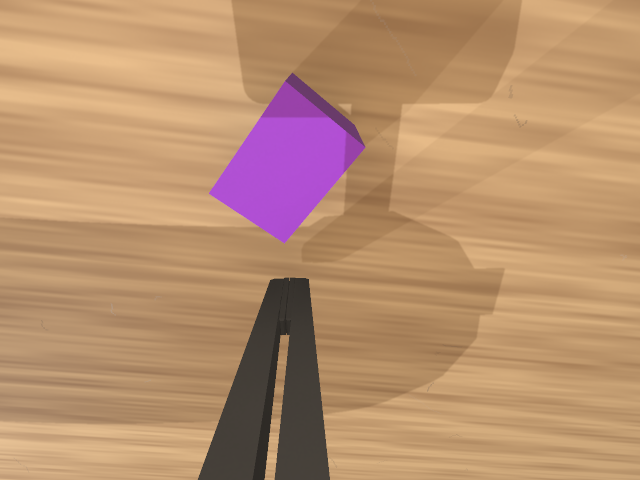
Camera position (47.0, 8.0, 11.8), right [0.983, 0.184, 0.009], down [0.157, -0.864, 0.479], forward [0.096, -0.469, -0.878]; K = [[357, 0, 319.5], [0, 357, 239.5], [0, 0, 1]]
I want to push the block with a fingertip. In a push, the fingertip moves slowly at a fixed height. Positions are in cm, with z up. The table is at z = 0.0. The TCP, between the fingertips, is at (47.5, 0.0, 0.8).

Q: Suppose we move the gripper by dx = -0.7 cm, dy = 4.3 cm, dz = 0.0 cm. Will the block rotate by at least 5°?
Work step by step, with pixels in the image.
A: The push goes from (290, 284) to (289, 171).
In the image, it goes mostly up.
The center of mass is at (288, 156). Projected to the push's height, it's at (289, 150).
The push's line passes through the center of mass.
Pushing up, through the center of mass, slides it with almost no turn.
Answer: No.

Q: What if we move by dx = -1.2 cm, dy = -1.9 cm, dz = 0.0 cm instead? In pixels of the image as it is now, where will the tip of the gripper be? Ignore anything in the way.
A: (252, 319)
